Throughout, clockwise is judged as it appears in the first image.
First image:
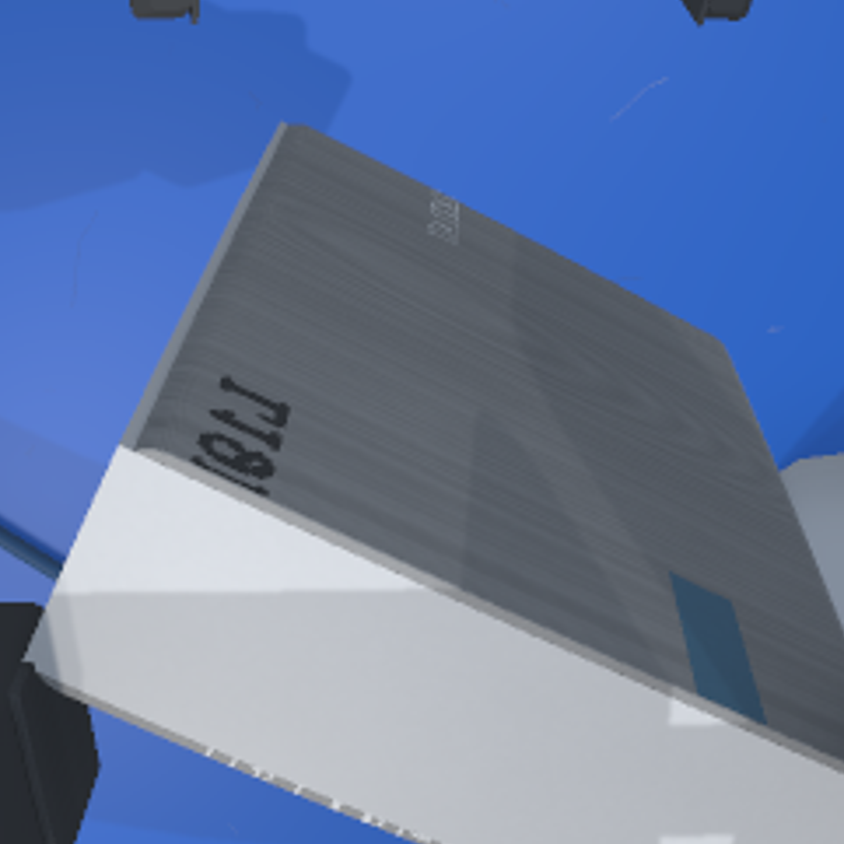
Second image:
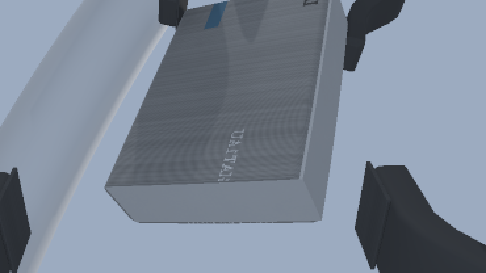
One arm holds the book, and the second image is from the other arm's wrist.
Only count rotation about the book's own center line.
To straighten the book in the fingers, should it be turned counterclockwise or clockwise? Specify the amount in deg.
Counterclockwise, 29.6°
